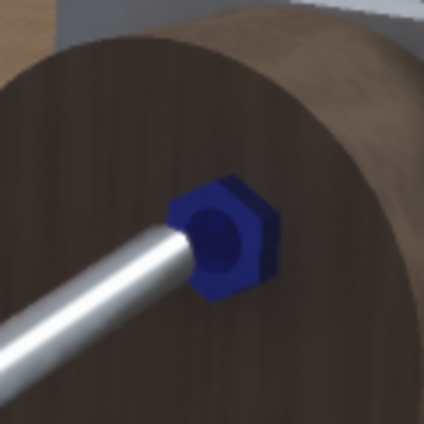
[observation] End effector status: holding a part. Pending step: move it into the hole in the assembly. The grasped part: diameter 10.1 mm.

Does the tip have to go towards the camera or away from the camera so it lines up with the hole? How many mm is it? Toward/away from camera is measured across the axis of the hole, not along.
away, 3.3 mm
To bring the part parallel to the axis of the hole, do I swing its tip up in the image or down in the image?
down
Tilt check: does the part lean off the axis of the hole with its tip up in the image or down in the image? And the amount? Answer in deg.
up, 11°
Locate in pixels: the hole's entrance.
[213, 241]
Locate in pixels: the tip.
[165, 255]
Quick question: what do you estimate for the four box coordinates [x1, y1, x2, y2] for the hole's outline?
[184, 208, 241, 274]
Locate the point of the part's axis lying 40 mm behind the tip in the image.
[23, 350]
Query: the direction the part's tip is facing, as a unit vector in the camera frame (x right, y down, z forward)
[0.68, -0.34, 0.65]
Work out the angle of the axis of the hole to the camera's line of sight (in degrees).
36°
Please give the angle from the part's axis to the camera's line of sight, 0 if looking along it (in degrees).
38°
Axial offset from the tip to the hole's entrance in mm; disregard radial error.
17.3 mm
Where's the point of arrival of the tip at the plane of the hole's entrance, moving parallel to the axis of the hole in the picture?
[229, 236]
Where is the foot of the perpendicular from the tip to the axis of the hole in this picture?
[148, 260]
